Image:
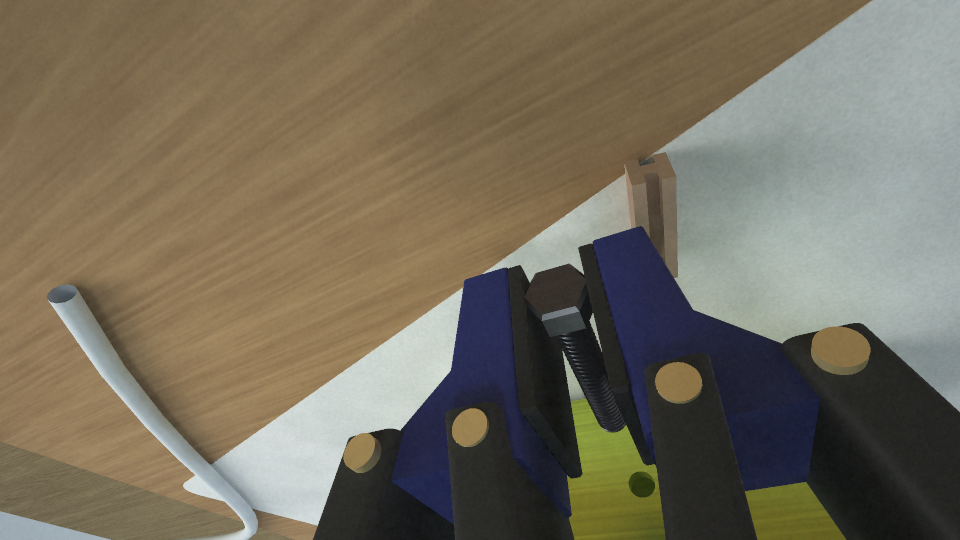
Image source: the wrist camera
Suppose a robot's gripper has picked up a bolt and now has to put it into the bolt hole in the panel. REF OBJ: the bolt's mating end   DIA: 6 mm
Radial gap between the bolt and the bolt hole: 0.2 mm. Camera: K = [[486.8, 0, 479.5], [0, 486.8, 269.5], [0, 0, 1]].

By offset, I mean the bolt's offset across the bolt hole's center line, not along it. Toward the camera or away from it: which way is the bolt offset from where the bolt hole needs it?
Away

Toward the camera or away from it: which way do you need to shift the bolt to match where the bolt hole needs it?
Toward
